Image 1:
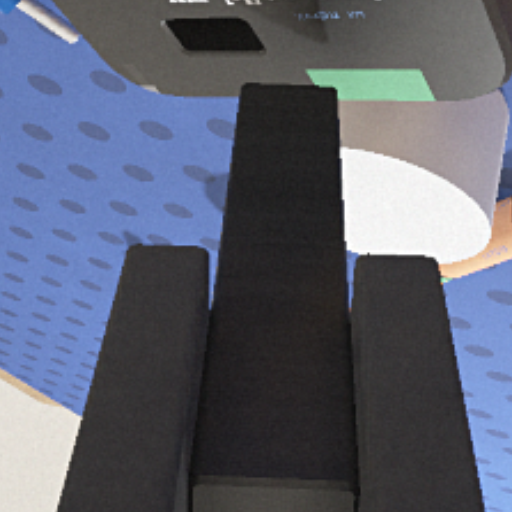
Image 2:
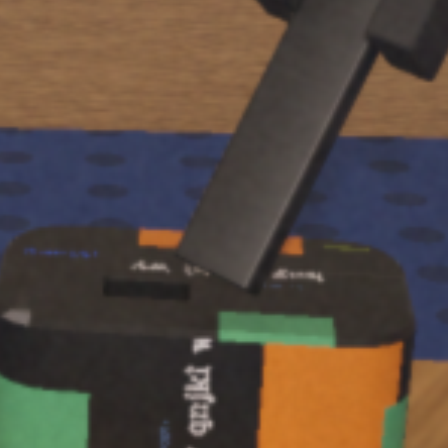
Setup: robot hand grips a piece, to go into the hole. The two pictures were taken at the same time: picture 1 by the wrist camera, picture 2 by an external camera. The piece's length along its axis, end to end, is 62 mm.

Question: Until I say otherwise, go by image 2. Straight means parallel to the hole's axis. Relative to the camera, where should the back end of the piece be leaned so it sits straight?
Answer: Toward the camera
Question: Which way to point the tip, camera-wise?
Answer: Away from the camera.
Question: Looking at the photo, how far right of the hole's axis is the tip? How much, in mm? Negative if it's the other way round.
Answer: +10.7
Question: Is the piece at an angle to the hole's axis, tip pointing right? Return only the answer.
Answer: no
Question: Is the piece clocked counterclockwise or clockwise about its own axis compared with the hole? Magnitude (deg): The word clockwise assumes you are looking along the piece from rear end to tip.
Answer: clockwise, 20.9 degrees
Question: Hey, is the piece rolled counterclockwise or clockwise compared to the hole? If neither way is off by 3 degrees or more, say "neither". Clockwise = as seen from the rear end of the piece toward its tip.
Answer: clockwise
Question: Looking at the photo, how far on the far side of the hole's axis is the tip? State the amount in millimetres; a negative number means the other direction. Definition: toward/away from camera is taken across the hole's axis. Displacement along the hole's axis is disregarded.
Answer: -8.3
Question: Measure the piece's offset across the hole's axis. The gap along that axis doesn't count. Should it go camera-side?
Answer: No.
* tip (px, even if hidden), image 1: (288, 106)
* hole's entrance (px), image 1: (213, 37)
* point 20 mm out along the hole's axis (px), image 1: (163, 157)
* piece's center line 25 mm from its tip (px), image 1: (283, 219)
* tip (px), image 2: (214, 276)
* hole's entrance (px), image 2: (146, 287)
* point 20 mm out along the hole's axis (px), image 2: (152, 172)
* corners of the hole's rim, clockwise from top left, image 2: (104, 275), (190, 280), (189, 299), (102, 294)
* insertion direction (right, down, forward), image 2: [0.00, 0.94, 0.35]
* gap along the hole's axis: 6.1 mm
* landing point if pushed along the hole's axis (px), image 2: (212, 311)
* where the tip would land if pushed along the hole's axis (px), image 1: (299, 71)
